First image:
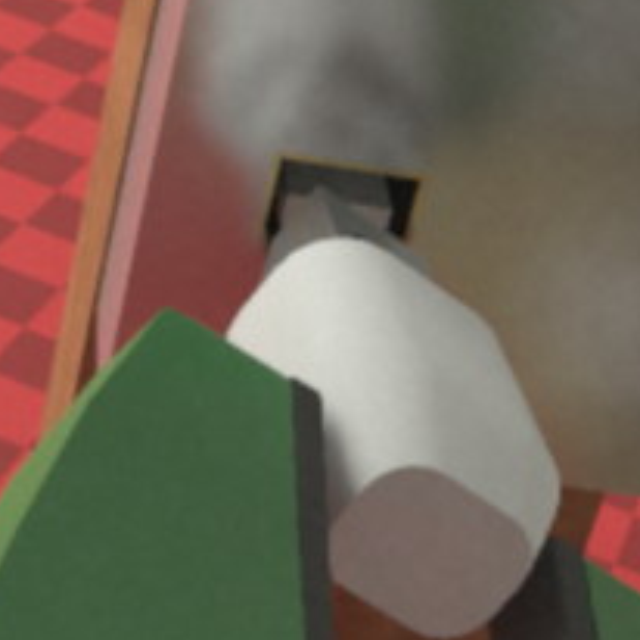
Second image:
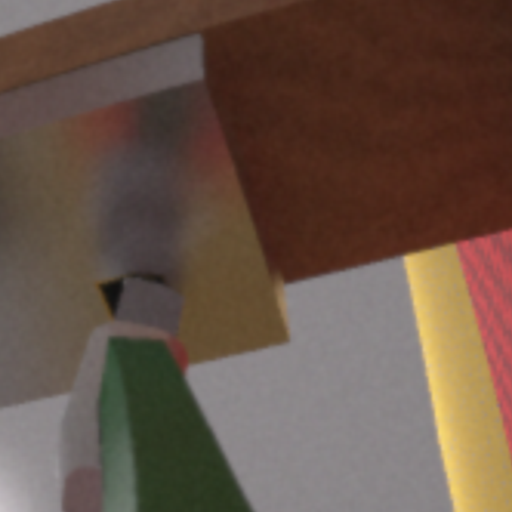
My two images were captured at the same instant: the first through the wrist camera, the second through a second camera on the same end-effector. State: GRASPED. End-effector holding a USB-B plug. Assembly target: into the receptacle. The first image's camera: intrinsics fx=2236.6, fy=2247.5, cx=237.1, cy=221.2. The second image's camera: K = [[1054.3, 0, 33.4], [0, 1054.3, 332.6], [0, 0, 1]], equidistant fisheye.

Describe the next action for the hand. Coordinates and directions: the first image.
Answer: Tilt the USB-B plug's back end 4° left and 7° farther from the camera, pivoting on its tip. Twist it 27° counterclockwise, as seen from its back end. Move the USB-B plug 0.6 mm right and 1.7 mm closer to the camera. Then push it straight in.
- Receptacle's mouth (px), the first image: x=336, y=224
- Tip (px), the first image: x=332, y=264
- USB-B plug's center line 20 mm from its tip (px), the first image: x=386, y=427
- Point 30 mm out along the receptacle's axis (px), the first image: x=390, y=544
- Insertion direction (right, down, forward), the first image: [-0.05, -0.51, 0.86]
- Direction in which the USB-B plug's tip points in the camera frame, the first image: [-0.10, -0.40, 0.91]
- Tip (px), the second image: x=152, y=307
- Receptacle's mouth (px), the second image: x=139, y=302
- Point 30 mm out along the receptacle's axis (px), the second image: x=126, y=477
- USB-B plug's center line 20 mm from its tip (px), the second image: x=121, y=418
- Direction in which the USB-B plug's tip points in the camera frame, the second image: [0.25, -0.63, 0.74]
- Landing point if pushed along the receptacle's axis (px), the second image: x=153, y=299
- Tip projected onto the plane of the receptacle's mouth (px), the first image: x=329, y=250
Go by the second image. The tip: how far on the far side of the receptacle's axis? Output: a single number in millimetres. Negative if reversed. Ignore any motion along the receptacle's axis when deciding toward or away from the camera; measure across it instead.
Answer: -0.7
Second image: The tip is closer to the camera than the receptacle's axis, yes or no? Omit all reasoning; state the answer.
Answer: Yes
